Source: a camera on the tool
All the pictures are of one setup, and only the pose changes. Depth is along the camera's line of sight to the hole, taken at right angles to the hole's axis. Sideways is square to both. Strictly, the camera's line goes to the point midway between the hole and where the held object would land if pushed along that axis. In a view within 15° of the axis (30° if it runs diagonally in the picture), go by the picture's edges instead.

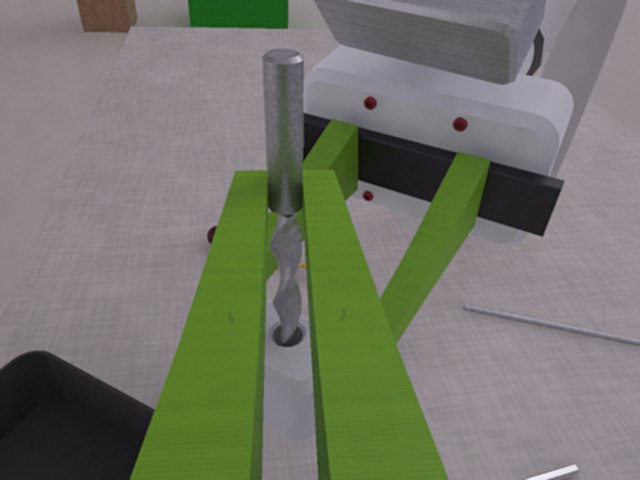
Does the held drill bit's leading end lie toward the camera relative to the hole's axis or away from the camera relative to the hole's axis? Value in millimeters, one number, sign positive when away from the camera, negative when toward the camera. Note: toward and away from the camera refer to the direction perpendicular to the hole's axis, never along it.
0.0
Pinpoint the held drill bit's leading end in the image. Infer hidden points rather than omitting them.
(287, 332)
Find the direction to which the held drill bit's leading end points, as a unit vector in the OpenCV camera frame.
[-0.03, 0.80, 0.61]

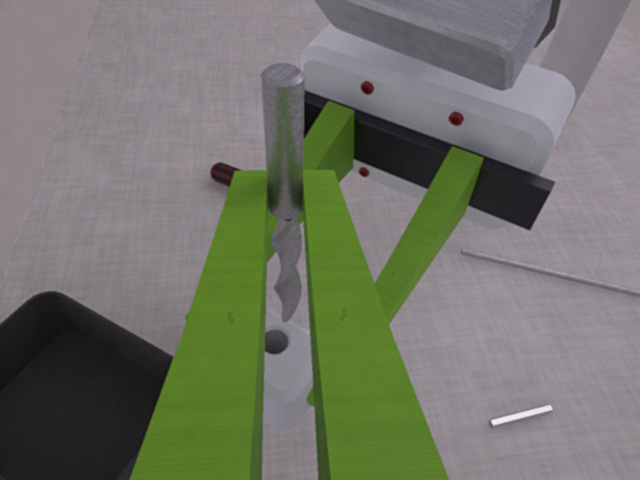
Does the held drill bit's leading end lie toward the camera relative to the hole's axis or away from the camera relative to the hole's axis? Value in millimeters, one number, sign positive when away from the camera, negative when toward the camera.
2.9
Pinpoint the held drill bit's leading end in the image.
(288, 311)
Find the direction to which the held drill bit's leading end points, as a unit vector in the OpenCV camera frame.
[-0.04, 0.67, 0.74]

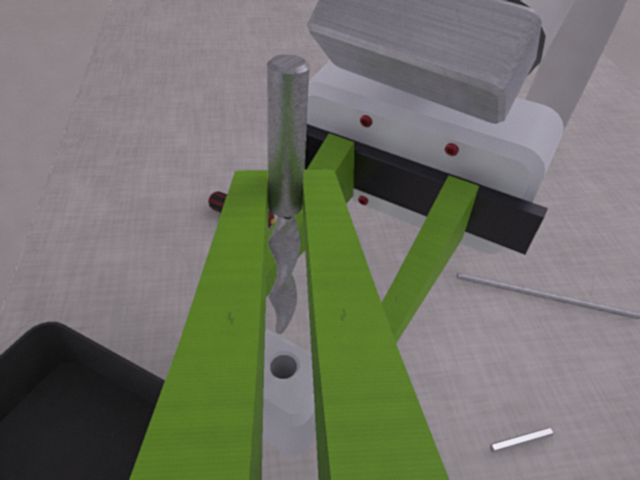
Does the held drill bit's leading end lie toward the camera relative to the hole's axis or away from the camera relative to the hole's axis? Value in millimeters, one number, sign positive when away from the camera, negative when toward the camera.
1.4
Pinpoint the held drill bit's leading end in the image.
(282, 323)
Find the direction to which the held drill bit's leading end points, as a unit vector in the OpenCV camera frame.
[-0.07, 0.74, 0.67]

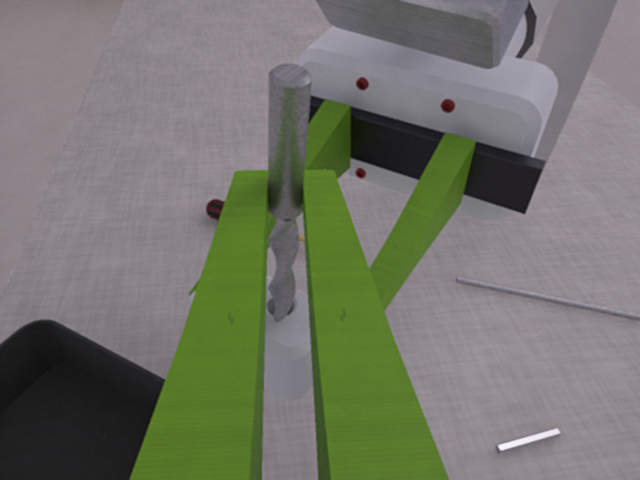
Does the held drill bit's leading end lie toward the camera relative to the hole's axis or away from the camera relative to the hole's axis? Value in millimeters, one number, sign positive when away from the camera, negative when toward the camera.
-4.2
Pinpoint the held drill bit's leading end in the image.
(280, 311)
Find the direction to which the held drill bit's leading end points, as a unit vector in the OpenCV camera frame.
[-0.08, 0.67, 0.74]

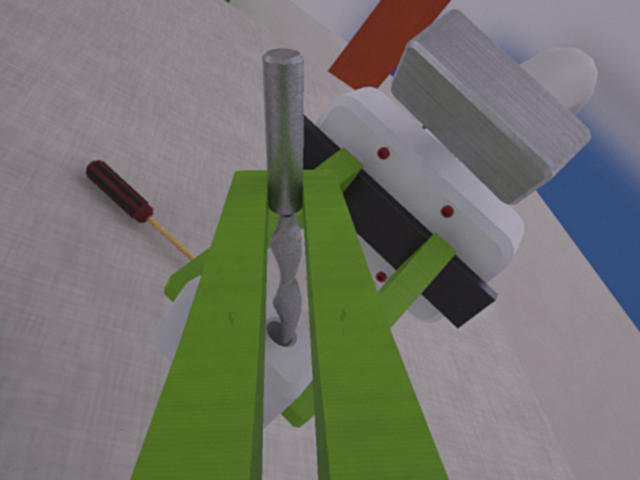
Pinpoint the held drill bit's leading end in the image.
(287, 332)
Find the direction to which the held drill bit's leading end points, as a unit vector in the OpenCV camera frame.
[-0.03, 0.80, 0.61]

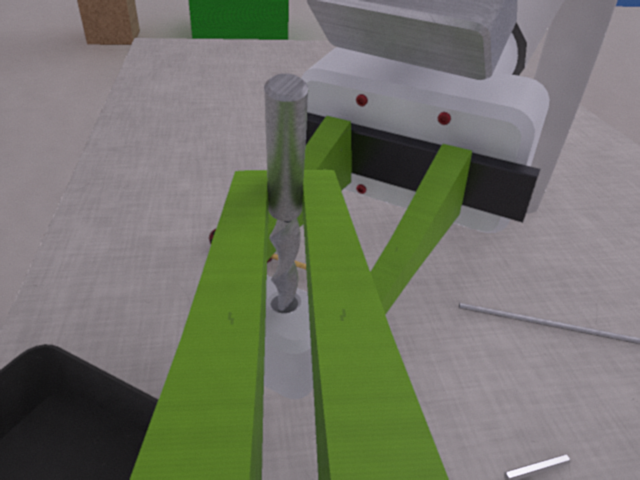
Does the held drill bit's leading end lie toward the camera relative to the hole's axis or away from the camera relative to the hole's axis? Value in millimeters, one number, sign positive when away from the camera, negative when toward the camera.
-2.4
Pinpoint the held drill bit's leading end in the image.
(284, 299)
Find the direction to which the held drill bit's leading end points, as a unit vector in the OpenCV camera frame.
[-0.06, 0.60, 0.80]

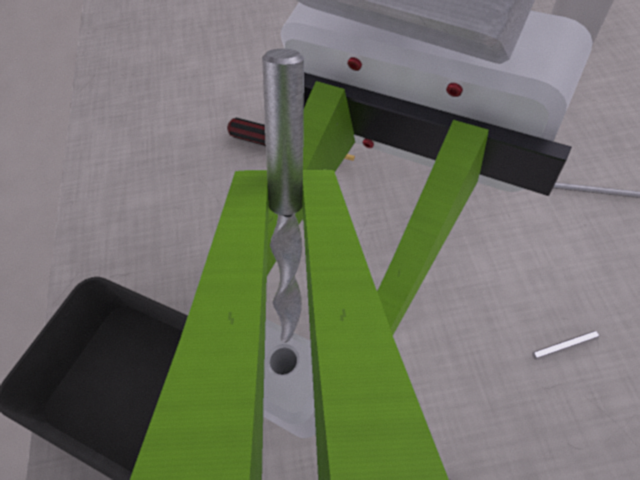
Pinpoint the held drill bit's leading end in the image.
(287, 332)
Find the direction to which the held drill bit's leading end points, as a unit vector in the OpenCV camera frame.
[-0.03, 0.80, 0.61]

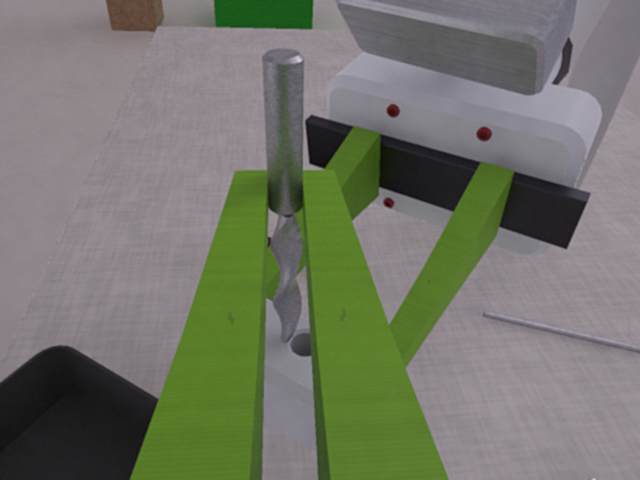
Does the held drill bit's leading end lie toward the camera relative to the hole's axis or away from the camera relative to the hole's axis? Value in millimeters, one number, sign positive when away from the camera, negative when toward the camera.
1.3
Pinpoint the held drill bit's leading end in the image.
(287, 332)
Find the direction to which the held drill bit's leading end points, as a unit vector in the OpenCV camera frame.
[-0.03, 0.80, 0.61]
